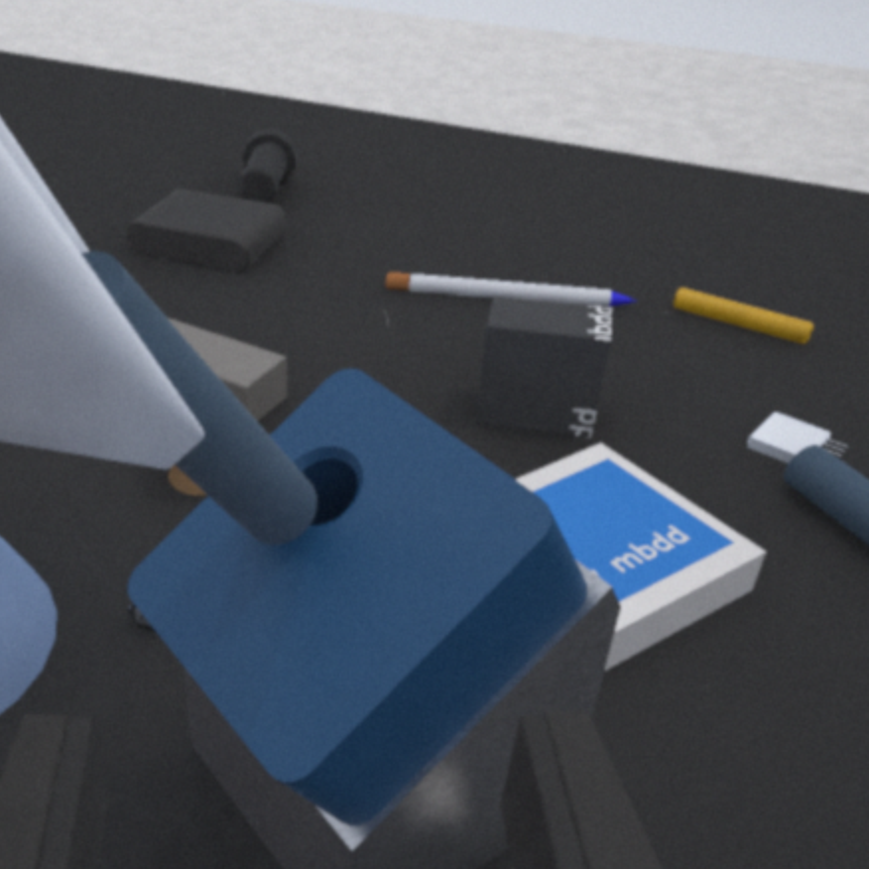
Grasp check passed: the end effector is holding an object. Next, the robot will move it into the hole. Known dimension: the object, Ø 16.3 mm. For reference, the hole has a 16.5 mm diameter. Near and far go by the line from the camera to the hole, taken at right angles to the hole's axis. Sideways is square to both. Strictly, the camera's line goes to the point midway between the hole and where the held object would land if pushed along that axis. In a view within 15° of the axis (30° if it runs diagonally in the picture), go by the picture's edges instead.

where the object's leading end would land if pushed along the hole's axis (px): [289, 518]
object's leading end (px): [280, 508]
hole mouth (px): [318, 487]
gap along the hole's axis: 4.2 mm
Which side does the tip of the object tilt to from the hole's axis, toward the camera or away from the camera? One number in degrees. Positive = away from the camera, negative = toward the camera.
7
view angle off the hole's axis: 41°
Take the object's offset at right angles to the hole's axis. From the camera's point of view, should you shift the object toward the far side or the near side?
The far side
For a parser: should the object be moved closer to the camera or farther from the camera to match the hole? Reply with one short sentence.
It should be moved farther from the camera.
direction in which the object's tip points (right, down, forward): [0.39, 0.40, 0.82]
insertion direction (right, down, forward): [0.44, 0.49, 0.75]
